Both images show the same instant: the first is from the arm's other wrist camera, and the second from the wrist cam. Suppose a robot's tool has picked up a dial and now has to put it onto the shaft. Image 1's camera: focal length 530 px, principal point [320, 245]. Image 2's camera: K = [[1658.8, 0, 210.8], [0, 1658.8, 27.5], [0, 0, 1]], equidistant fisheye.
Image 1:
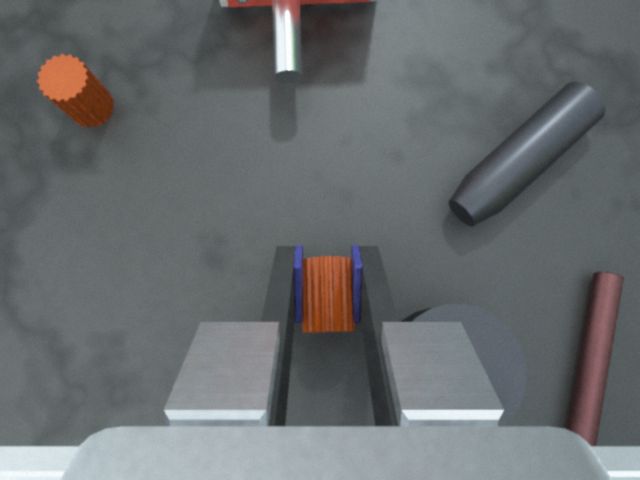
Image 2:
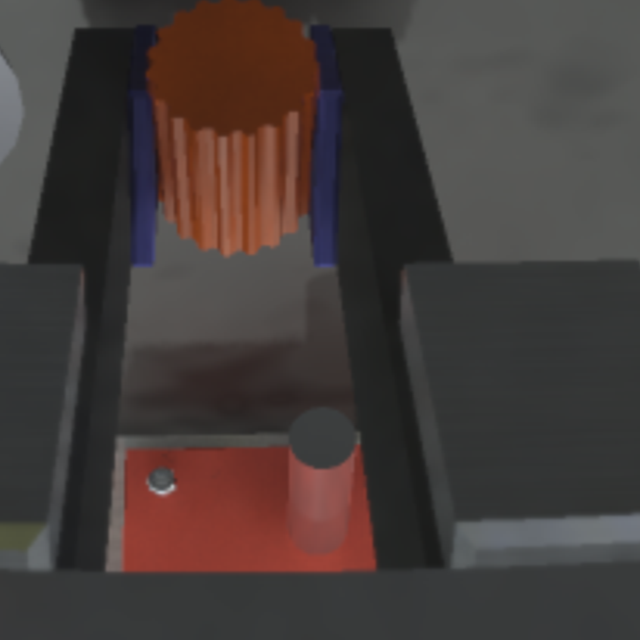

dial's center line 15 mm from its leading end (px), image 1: [327, 312]

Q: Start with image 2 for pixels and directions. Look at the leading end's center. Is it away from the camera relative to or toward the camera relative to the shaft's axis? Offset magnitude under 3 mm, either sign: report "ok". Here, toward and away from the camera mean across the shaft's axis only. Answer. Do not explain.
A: ok

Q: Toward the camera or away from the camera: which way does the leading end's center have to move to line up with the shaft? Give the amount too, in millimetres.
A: 1.9 mm toward
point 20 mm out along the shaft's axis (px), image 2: [325, 369]
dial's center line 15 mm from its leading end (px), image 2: [233, 100]
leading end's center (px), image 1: [326, 260]
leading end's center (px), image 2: [235, 188]
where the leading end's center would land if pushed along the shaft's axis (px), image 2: [247, 424]
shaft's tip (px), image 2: [322, 438]

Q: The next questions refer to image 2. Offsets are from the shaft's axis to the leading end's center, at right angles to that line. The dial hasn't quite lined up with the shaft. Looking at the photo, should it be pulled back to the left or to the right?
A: It should be pulled back to the right.

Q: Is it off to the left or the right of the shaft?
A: left
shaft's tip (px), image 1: [288, 76]
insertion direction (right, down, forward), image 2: [0.04, 0.61, 0.79]
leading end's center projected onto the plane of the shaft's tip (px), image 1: [319, 78]
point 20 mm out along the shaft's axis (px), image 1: [290, 139]
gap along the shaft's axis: 56.3 mm

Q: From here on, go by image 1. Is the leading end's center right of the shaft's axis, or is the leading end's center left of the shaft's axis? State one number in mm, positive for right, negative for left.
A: 9.3

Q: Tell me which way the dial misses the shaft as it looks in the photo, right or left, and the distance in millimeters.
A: Right, 9.3 millimeters
